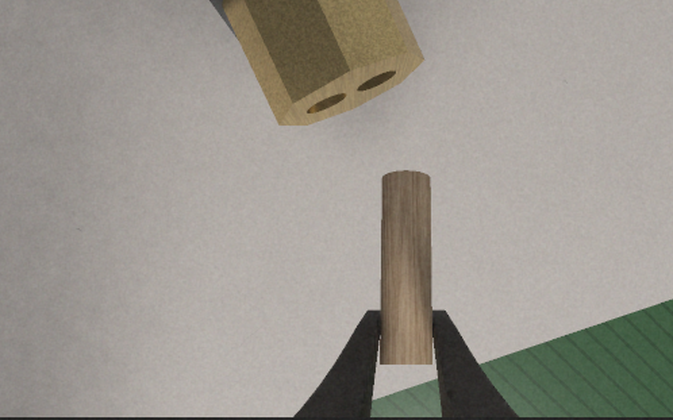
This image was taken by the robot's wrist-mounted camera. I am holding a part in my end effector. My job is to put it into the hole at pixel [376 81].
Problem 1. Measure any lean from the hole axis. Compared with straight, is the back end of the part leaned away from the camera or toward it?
Toward the camera
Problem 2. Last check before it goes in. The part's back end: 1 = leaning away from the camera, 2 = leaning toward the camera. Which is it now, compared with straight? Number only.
2
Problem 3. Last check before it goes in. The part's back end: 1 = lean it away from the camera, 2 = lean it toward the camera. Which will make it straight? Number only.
1
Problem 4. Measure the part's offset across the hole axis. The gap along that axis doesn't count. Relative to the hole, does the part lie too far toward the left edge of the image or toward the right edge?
It lies too far toward the left edge.
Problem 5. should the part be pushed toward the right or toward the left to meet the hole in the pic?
toward the right
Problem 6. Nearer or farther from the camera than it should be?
nearer
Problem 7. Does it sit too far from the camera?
No.
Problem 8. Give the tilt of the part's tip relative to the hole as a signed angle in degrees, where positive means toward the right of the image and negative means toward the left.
+23°
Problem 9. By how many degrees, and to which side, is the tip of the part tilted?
23° to the right
